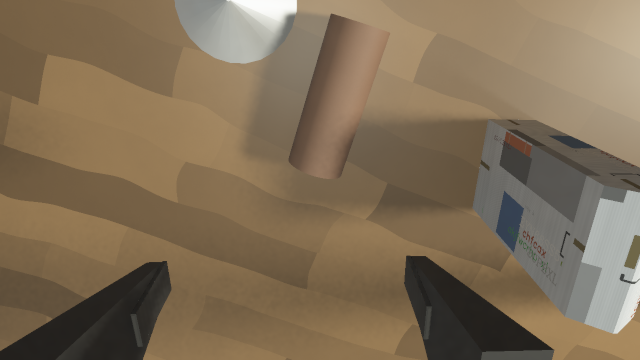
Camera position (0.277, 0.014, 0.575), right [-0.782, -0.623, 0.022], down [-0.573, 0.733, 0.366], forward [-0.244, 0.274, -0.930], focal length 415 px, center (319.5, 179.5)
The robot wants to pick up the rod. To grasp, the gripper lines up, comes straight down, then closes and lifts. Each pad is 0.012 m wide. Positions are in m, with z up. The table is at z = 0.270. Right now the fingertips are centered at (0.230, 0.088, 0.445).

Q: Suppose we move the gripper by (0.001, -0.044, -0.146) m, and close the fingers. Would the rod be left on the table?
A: Yes
